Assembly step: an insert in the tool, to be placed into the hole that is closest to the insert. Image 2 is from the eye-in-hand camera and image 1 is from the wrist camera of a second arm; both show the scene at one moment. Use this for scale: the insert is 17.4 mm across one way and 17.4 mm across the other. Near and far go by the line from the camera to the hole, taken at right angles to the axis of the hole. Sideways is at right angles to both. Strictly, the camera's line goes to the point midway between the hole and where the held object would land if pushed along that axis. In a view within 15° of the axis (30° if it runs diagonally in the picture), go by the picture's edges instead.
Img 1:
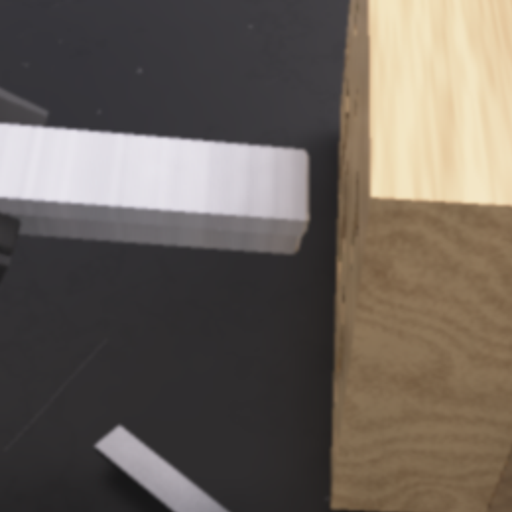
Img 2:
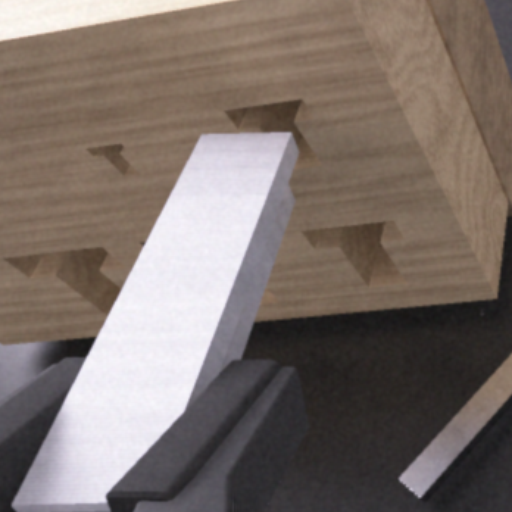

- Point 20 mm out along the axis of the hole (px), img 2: (259, 206)
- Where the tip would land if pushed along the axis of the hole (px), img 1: (355, 216)
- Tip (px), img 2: (263, 166)
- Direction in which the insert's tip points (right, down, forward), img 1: [0.99, 0.06, 0.11]
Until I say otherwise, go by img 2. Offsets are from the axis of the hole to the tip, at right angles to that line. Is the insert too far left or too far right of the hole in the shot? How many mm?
Left, 1.9 mm
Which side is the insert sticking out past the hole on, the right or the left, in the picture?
left
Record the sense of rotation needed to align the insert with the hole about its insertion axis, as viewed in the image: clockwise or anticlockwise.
anticlockwise
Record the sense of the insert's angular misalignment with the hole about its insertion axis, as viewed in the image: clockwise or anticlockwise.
clockwise
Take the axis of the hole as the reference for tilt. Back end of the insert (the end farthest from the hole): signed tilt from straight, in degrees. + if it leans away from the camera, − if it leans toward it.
-6°
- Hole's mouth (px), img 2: (285, 137)
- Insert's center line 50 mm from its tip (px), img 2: (184, 361)
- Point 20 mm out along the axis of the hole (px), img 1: (256, 220)
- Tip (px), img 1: (303, 213)
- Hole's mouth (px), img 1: (354, 226)
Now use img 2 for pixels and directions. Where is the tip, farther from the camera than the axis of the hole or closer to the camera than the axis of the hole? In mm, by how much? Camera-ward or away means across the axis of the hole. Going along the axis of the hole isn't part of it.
Closer, 0.8 mm
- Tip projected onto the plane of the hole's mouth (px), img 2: (277, 131)
